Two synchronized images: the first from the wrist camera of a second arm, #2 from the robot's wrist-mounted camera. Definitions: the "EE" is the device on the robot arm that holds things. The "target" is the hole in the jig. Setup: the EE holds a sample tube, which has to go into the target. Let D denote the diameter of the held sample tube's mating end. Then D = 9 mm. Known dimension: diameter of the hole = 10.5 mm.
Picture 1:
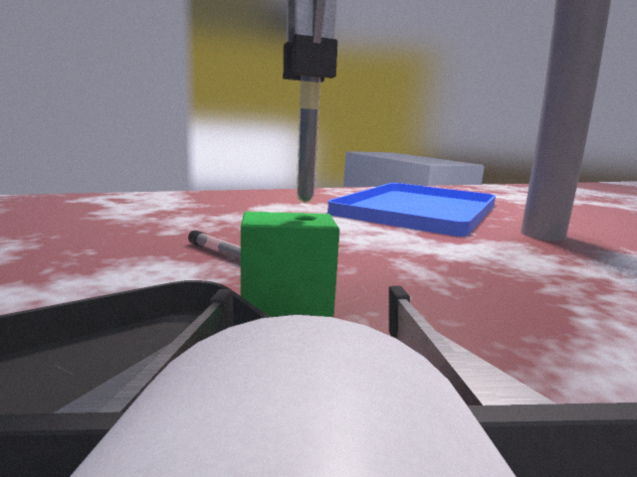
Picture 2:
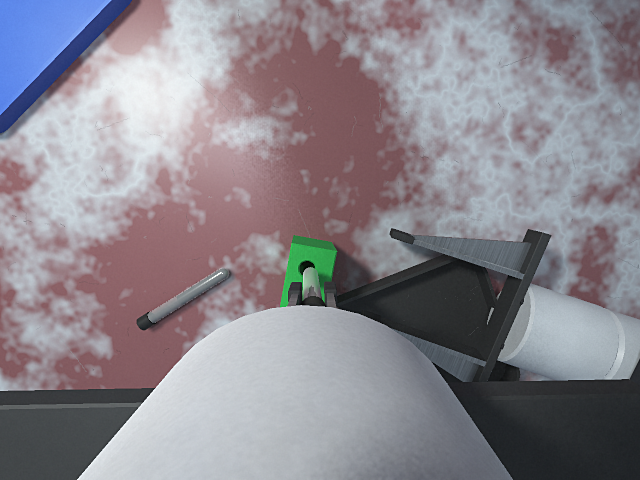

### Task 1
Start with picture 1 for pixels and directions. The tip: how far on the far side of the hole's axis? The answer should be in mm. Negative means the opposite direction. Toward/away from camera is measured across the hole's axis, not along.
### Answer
-2.0
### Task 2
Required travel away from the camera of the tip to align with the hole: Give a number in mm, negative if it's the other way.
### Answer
2.0
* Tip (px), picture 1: [305, 202]
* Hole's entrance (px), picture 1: [304, 217]
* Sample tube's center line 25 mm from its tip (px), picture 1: [307, 150]
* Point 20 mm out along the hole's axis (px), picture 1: [306, 177]
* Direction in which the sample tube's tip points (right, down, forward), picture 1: [-0.05, 0.96, 0.26]
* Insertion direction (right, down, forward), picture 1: [-0.05, 0.96, 0.27]
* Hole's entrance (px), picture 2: [307, 269]
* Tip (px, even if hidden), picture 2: [310, 273]
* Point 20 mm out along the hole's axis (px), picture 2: [307, 276]
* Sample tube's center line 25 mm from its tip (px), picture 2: [311, 282]
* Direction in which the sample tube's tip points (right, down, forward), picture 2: [-0.04, -0.12, 0.99]
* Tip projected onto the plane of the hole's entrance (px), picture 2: [310, 270]
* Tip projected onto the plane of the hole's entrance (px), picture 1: [304, 218]
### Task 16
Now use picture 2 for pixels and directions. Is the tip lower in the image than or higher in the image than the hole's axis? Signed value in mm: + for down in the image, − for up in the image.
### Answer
0.8
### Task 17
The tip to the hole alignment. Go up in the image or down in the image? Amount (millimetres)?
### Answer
0.8 mm up
